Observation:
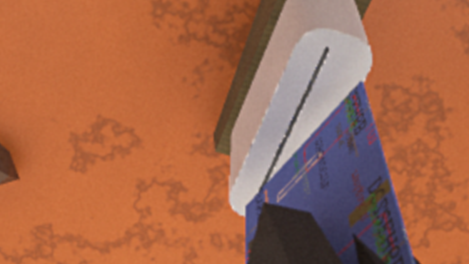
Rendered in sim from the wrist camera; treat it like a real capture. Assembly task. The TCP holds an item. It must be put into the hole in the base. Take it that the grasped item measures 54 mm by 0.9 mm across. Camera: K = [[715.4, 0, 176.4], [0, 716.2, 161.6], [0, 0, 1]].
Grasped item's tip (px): (300, 147)
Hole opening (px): (290, 127)
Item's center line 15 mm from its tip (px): (303, 177)
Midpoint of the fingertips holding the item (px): (313, 255)
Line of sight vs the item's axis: 33°
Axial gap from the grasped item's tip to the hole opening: 5 mm
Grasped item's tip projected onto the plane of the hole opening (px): (299, 138)
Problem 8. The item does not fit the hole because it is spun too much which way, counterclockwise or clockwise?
clockwise
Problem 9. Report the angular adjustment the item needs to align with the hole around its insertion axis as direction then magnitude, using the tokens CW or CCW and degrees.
CCW 16
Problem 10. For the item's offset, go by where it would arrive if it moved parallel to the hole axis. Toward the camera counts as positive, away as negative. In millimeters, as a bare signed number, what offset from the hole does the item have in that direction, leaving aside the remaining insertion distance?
-4
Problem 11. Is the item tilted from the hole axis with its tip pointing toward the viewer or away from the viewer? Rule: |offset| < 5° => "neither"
neither
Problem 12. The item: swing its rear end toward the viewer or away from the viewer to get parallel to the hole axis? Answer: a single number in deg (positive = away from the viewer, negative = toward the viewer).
0
